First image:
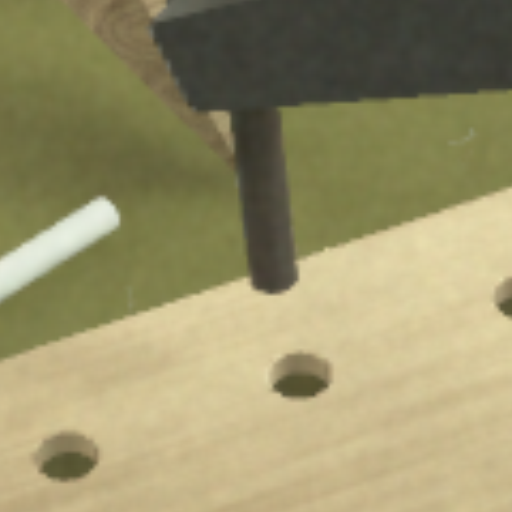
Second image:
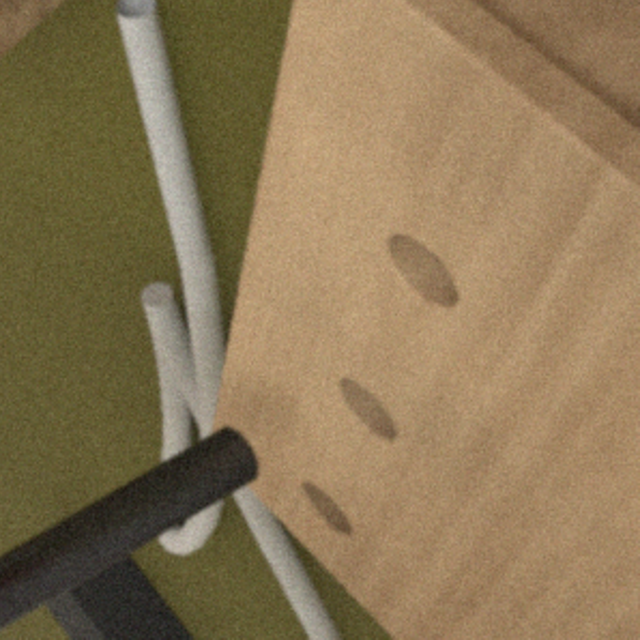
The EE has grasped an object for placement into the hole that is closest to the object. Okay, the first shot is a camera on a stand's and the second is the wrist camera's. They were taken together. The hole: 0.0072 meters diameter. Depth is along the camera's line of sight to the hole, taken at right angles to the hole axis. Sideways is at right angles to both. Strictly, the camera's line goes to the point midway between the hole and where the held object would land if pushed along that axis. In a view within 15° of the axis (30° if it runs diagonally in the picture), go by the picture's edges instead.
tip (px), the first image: (274, 282)
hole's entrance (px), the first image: (299, 374)
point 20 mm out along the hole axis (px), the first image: (293, 253)
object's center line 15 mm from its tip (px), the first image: (262, 174)
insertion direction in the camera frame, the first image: [0.02, 0.69, 0.73]
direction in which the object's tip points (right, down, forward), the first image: [0.08, 0.80, 0.60]
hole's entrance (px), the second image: (365, 410)
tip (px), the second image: (245, 449)
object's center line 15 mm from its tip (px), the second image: (109, 528)
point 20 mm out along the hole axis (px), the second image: (212, 546)
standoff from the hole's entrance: 11.1 mm
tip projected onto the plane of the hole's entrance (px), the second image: (328, 377)
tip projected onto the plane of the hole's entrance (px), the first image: (278, 348)

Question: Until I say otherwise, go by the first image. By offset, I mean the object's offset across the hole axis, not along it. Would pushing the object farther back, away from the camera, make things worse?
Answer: Yes

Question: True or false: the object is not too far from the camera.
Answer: False

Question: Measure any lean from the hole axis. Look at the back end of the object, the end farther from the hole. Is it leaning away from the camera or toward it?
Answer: Away

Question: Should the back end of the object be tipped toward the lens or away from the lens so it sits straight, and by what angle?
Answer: Toward the lens, 10°

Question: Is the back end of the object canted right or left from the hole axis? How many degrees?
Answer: left, 3 degrees

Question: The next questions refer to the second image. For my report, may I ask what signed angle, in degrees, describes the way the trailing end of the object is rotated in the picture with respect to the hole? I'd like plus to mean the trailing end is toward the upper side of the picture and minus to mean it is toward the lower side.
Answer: +10°

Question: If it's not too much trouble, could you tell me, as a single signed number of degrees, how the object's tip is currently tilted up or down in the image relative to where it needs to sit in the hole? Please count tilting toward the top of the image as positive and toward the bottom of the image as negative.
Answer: -10°
